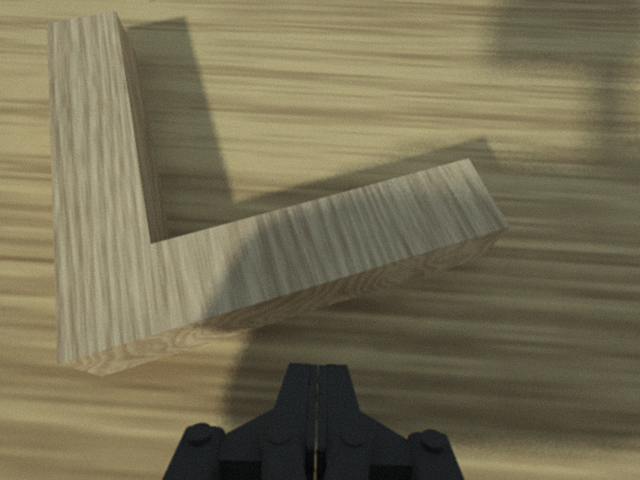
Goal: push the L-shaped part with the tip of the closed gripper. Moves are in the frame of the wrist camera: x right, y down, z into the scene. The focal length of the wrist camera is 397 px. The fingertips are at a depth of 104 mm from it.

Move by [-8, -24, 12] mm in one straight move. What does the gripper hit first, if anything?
The L-shaped part

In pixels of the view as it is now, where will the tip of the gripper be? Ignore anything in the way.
[289, 290]
